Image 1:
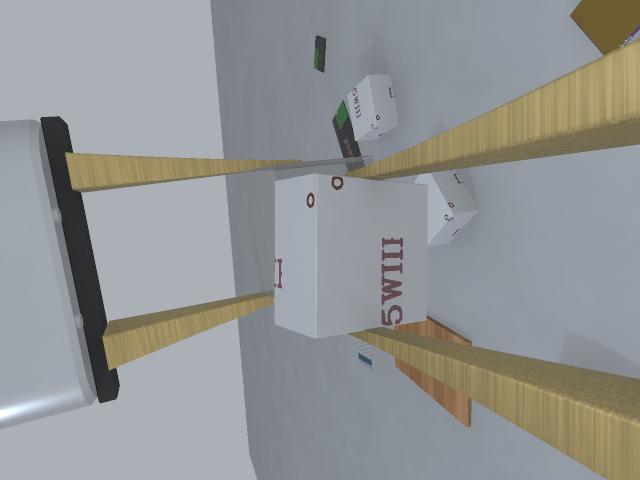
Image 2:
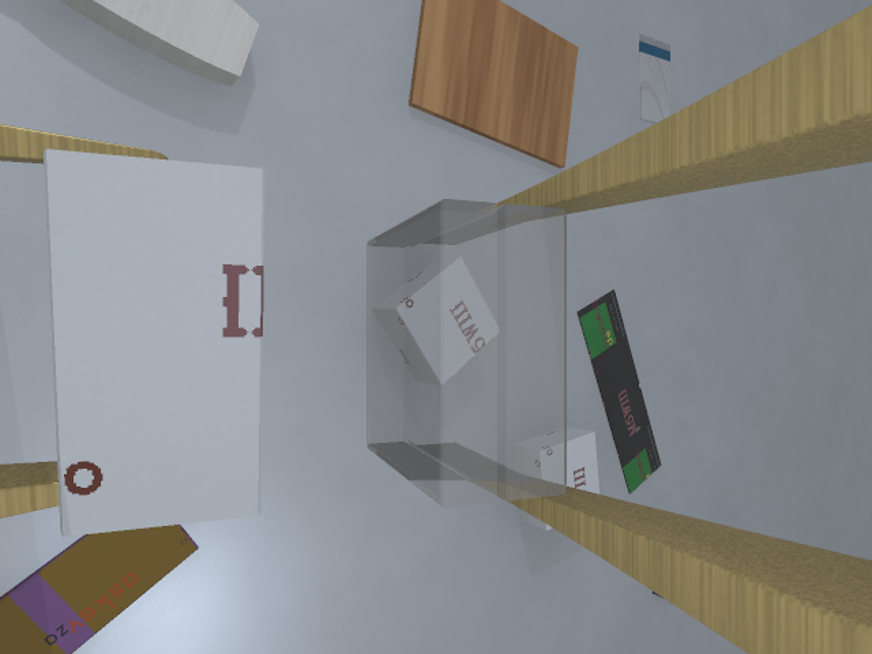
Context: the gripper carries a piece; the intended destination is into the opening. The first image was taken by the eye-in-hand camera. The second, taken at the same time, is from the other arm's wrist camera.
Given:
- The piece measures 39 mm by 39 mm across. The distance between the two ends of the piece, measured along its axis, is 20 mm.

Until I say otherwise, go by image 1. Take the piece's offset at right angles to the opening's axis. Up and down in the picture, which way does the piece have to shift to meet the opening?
Up
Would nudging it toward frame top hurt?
No
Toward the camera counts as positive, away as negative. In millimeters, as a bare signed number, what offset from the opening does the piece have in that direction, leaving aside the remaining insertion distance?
23.0
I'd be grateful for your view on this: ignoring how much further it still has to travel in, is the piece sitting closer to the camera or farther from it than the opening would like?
closer
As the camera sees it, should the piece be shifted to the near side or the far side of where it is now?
the far side
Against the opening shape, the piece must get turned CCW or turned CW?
CCW
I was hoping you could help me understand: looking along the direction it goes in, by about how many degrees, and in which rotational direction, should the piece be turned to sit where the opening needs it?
10° counterclockwise
